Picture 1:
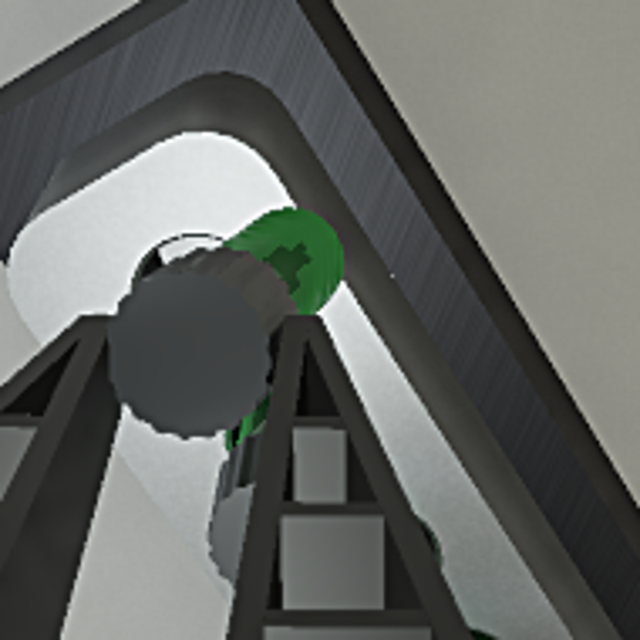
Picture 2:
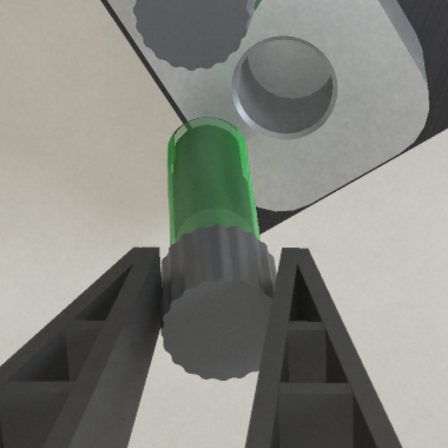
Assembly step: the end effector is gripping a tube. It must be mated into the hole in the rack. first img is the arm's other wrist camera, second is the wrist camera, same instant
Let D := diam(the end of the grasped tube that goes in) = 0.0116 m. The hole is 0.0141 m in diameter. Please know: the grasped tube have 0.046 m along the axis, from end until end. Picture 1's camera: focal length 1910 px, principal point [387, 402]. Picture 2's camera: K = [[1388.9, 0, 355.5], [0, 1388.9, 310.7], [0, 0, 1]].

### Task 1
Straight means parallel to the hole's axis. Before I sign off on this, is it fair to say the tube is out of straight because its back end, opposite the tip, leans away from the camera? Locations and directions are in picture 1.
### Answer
No
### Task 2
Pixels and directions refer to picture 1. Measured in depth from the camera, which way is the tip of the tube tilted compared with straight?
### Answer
Away from the camera
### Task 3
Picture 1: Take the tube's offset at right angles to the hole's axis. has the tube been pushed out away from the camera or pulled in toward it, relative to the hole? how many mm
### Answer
pulled in toward the camera, 10 mm
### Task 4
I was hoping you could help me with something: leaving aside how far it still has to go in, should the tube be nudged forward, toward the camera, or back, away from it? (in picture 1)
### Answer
back
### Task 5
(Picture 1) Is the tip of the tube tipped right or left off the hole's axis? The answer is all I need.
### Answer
right
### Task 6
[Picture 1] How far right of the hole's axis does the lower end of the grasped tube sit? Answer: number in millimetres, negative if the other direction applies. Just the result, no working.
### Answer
+9
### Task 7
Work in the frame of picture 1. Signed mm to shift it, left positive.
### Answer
9 mm
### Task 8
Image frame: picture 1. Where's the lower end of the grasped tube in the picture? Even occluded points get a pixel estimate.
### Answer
[292, 259]
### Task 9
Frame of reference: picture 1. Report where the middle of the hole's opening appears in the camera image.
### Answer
[199, 299]
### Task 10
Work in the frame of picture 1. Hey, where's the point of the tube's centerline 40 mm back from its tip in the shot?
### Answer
[203, 340]
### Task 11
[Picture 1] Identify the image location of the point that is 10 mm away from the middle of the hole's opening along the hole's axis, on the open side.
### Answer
[190, 333]
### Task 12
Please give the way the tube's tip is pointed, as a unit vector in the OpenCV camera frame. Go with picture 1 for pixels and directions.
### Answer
[0.15, -0.25, 0.96]
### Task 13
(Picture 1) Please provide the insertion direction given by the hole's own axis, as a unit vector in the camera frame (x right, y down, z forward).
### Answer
[0.01, -0.41, 0.91]
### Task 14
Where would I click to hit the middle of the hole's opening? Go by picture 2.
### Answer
[284, 88]
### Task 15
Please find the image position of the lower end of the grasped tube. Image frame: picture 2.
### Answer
[207, 150]
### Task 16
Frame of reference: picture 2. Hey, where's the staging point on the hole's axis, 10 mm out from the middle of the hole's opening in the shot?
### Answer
[280, 107]
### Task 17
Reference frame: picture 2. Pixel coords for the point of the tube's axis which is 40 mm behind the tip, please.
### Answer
[220, 303]
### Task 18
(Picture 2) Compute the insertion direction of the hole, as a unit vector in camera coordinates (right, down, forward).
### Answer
[0.01, -0.41, 0.91]
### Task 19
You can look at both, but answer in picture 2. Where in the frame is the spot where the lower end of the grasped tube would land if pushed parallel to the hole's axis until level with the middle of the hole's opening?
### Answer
[212, 136]
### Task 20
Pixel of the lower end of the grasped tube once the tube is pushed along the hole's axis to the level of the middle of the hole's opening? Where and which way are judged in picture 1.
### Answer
[296, 237]
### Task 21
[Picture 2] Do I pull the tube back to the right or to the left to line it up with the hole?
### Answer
right
